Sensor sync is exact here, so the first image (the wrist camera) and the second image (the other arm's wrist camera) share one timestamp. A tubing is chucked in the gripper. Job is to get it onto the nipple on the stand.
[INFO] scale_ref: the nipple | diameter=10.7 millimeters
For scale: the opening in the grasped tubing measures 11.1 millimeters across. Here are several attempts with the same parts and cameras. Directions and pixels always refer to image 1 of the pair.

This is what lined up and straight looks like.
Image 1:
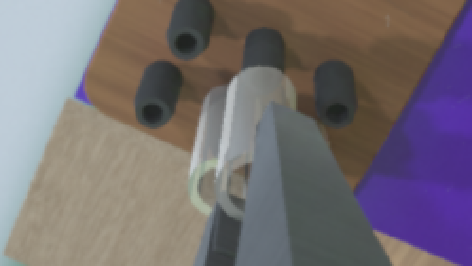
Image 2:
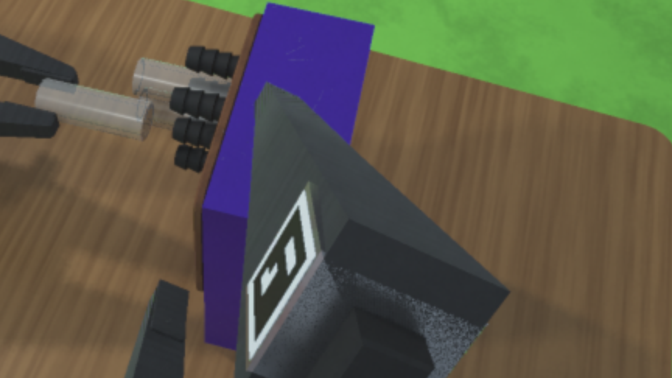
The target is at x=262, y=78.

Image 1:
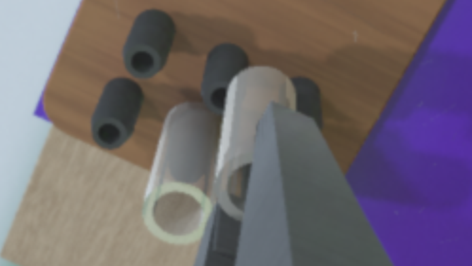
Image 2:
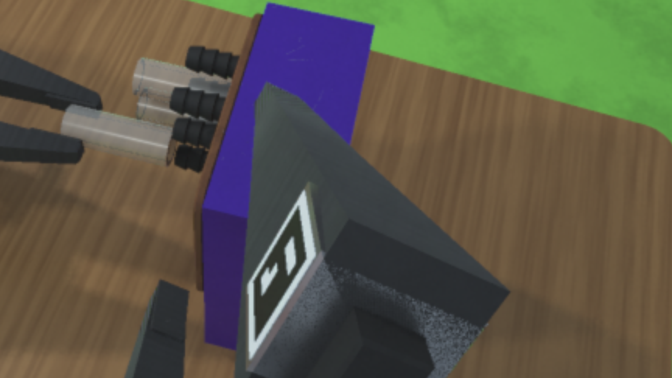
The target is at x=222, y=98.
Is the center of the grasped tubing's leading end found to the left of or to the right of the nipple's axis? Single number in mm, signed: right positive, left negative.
+8.8

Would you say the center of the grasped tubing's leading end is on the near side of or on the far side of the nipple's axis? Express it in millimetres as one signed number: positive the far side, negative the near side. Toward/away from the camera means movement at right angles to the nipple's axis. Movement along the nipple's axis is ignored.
-1.3

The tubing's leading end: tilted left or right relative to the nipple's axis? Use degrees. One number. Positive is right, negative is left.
0

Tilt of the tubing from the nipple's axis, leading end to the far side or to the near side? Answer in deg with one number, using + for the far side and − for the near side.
0

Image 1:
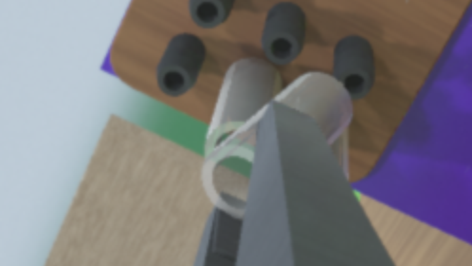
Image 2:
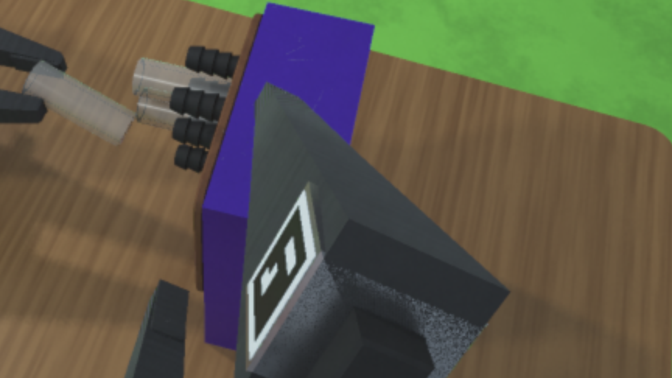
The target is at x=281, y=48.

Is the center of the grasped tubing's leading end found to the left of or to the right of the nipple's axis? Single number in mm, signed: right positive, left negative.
+10.4

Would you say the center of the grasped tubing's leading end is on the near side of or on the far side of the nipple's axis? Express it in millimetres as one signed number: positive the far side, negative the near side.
+5.0

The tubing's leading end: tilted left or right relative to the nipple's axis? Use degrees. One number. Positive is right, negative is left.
+20

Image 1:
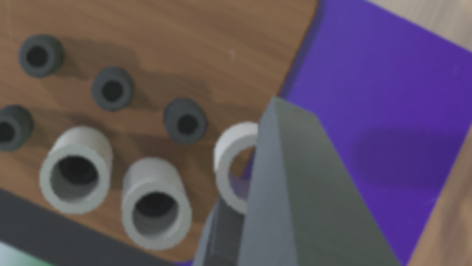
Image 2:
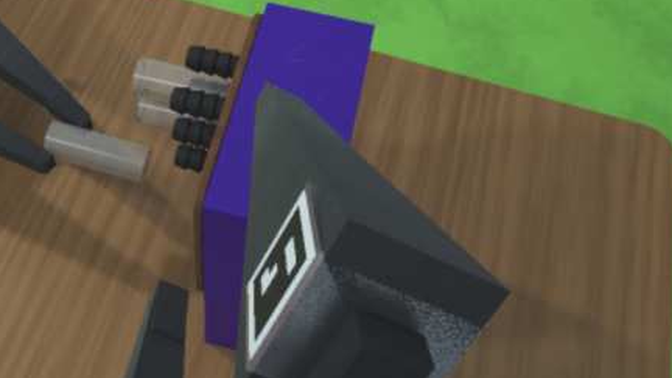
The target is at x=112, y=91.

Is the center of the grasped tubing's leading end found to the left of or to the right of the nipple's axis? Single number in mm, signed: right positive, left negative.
+30.9

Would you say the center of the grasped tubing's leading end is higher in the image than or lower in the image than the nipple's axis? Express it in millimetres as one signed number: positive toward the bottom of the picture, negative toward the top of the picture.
+14.4

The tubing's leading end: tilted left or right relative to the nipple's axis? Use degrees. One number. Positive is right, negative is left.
+5

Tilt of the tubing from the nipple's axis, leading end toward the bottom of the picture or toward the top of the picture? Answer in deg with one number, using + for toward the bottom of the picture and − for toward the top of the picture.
+2

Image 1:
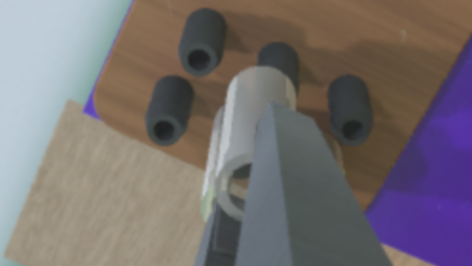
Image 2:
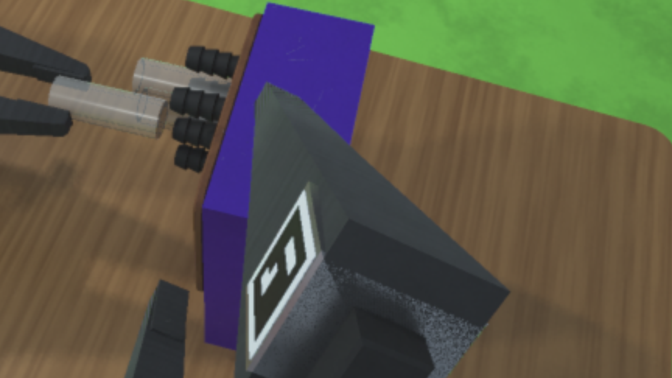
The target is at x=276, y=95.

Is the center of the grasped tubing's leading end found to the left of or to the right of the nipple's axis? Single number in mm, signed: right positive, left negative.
-3.5

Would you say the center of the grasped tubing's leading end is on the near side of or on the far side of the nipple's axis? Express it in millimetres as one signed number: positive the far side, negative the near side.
-1.5

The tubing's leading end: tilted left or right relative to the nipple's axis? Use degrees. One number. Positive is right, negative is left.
0

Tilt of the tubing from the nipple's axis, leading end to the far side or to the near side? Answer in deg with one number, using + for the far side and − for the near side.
0
